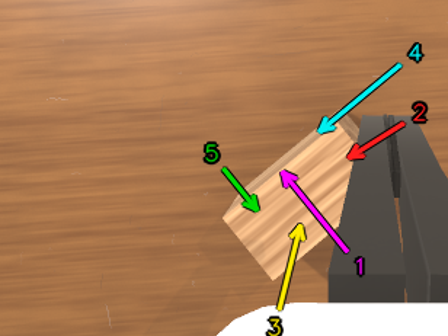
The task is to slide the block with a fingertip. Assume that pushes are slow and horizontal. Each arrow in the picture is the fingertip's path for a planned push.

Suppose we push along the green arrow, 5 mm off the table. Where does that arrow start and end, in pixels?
From [224, 169] to [256, 209]

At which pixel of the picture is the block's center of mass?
[309, 187]

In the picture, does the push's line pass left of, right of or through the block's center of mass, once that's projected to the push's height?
Left of it

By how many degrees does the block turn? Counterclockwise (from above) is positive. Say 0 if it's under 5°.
29
